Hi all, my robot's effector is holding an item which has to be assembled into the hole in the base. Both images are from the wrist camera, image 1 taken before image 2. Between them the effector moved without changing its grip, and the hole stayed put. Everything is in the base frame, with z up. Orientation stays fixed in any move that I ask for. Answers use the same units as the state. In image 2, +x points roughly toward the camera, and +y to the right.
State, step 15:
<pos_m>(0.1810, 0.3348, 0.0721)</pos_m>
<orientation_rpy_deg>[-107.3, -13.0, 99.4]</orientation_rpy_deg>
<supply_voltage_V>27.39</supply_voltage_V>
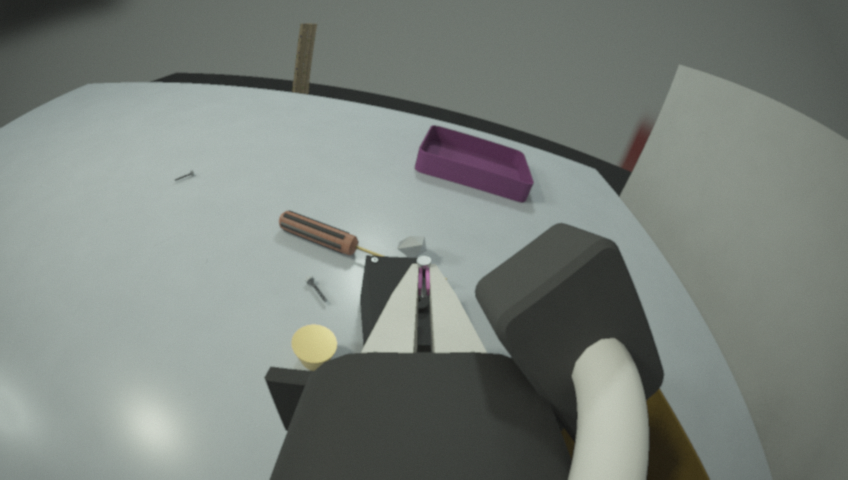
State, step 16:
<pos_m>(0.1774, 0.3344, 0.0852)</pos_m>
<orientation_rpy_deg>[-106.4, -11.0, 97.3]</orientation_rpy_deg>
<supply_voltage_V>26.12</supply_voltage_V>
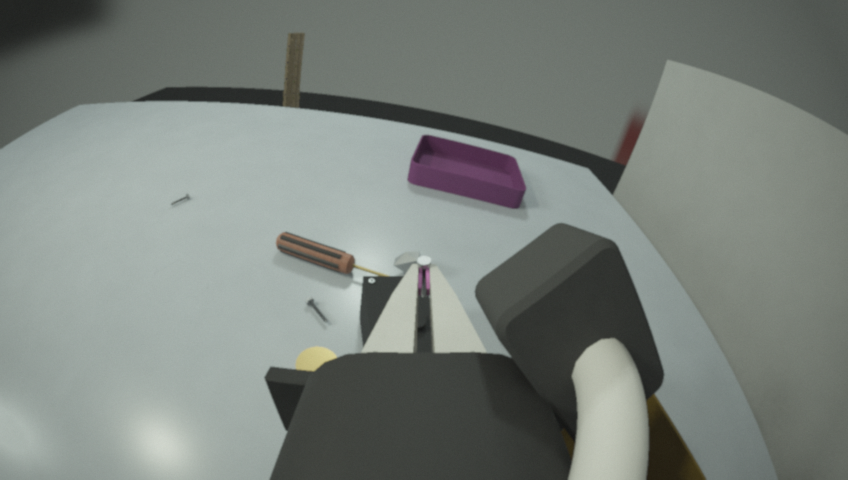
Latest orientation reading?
[-106.4, -11.0, 97.3]
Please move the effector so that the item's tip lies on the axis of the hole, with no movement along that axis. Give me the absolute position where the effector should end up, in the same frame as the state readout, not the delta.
(0.1776, 0.3334, 0.0852)
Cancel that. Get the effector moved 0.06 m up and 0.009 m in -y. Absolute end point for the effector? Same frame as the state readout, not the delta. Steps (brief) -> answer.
Now at (0.1774, 0.3344, 0.0852)
Move by (0.0000, -0.0090, 0.0600)
x: 0.1774 + 0.0000 = 0.1774
y: 0.3344 - 0.0090 = 0.3254
z: 0.0852 + 0.0600 = 0.1452
So: (0.1774, 0.3254, 0.1452)
